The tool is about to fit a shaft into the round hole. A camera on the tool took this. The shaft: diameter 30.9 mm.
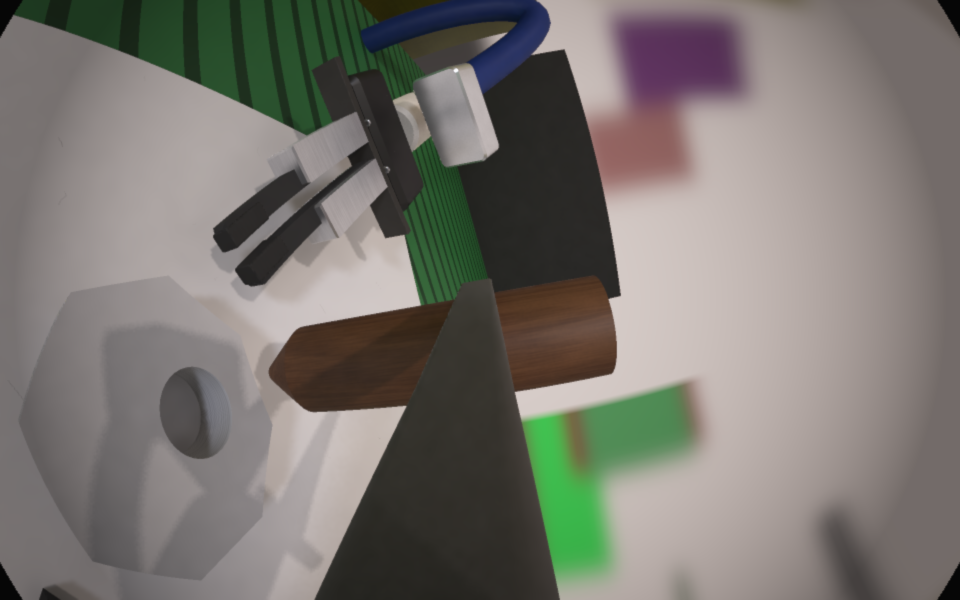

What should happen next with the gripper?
Tilt the shaft's back end 2 deg up in the image and 5 deg towards the camera, pivoting on its leading end. Shift the shaft 11.3 mm down in the image and 30.8 mm towards the camera. Then slide it straight in.
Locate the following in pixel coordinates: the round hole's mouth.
(198, 412)
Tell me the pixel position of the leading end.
(274, 373)
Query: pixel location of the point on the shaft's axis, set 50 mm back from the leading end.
(390, 359)
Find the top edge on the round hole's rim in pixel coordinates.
(191, 366)
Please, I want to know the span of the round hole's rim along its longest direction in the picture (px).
93 px
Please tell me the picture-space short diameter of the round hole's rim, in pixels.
71 px
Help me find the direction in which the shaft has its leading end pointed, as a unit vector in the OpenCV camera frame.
[-0.98, 0.17, 0.09]
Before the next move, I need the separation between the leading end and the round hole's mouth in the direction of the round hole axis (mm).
11.6 mm
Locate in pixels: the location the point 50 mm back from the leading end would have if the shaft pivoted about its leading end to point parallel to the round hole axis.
(383, 354)
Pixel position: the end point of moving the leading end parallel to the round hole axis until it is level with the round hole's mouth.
(255, 375)
